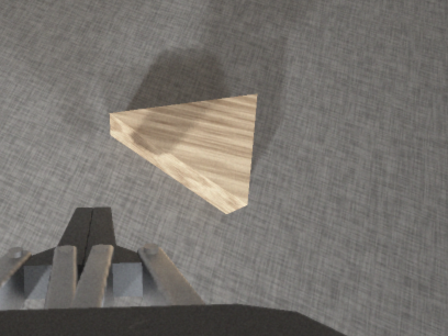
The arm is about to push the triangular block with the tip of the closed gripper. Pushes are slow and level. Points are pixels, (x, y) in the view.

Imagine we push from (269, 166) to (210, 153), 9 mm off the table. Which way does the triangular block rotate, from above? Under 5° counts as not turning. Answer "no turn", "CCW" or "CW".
no turn
